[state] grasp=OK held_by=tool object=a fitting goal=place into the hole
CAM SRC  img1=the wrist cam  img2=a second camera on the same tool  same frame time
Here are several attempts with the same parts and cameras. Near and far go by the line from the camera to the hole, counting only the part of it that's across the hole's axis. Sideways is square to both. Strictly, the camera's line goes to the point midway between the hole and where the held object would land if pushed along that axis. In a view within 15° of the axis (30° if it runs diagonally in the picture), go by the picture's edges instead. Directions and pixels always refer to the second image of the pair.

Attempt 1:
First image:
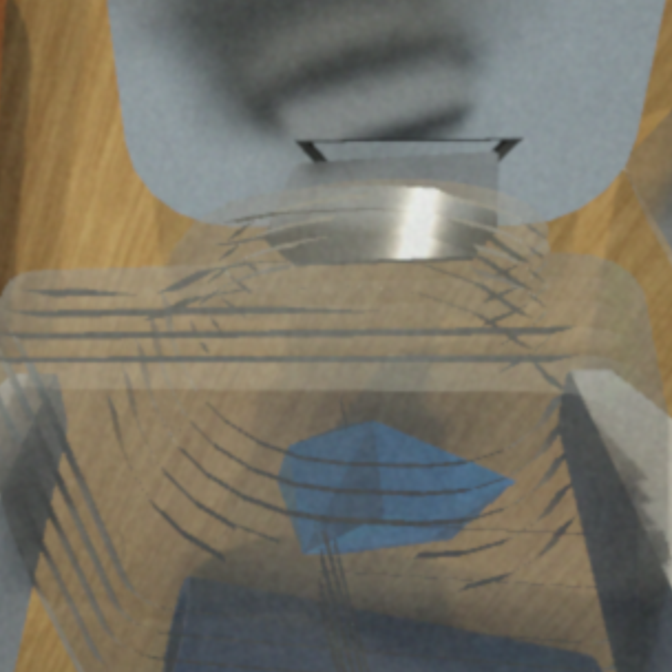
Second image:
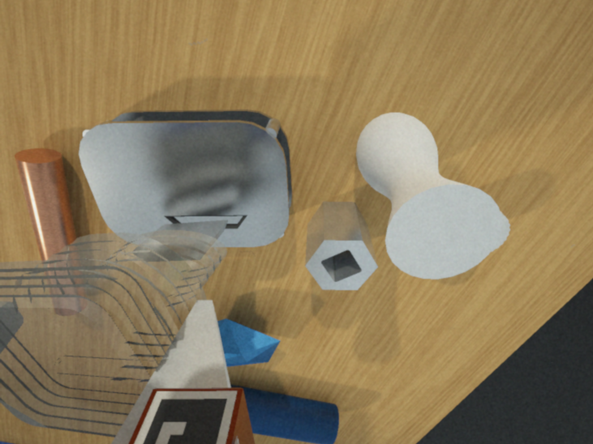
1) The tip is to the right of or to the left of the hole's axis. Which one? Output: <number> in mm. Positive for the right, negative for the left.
-2.5
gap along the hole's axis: 4.8 mm

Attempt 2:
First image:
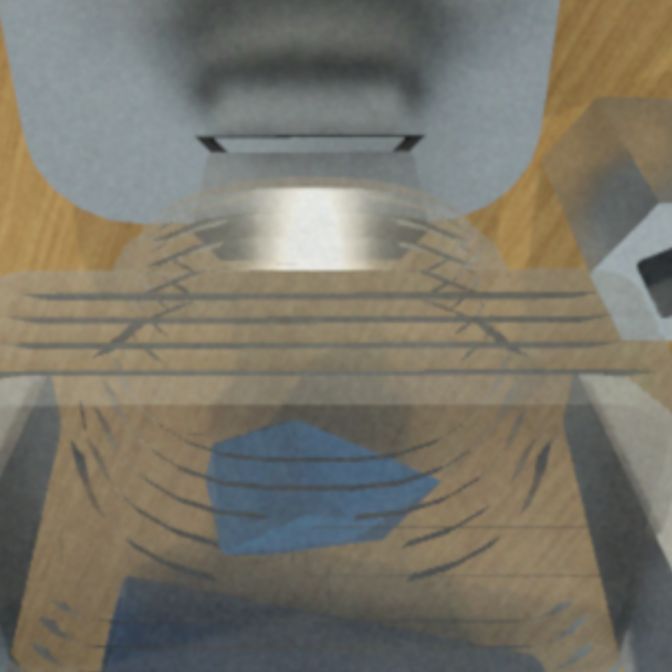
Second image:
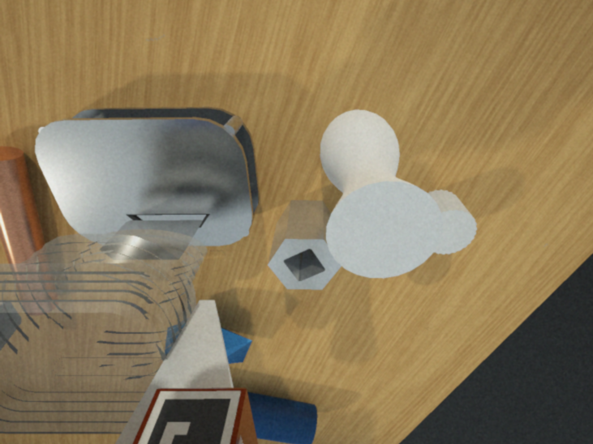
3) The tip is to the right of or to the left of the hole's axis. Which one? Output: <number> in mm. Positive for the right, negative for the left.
0.0
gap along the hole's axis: 2.9 mm

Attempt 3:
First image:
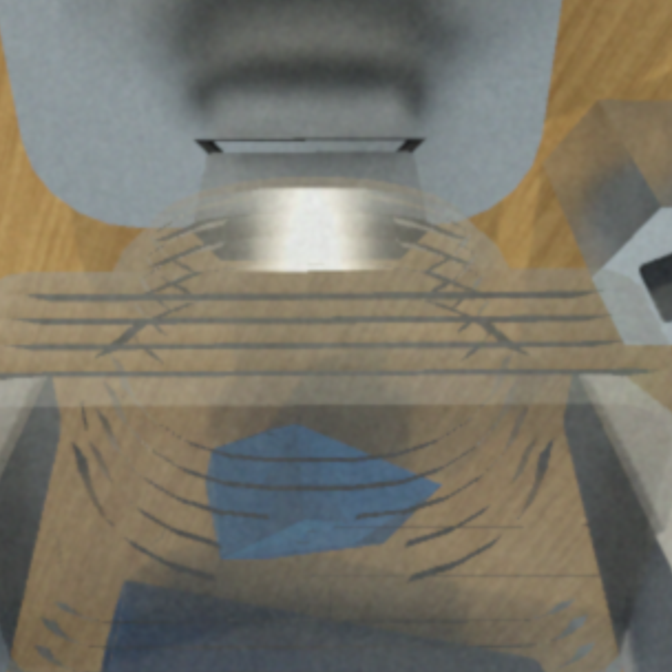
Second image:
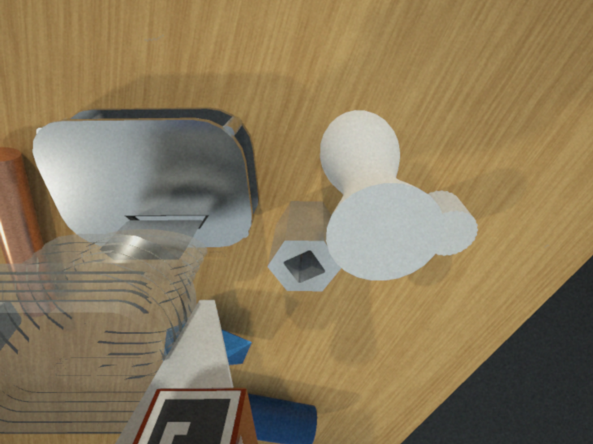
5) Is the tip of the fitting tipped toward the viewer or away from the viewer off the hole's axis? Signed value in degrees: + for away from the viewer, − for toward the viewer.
0
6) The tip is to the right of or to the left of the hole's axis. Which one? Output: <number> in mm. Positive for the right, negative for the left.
0.0
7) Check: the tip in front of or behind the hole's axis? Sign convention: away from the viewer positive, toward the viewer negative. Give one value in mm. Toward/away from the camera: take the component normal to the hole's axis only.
0.0
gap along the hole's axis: 1.9 mm
